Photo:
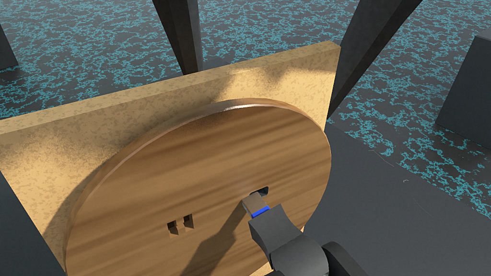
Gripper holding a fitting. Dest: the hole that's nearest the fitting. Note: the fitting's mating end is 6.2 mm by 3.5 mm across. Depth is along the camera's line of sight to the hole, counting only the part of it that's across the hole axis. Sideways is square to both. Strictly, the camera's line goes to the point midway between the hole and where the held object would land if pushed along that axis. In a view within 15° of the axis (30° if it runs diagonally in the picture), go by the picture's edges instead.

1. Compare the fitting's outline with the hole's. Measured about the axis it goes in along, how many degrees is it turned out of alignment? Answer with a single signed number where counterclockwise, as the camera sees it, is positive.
+10 degrees
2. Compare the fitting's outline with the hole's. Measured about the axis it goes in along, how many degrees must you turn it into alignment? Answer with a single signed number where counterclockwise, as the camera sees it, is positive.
-10 degrees
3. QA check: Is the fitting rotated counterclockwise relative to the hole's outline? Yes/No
Yes
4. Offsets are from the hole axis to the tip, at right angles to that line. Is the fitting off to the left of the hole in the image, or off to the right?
It's off to the left.
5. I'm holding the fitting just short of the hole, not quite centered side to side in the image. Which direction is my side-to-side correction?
Rightward.
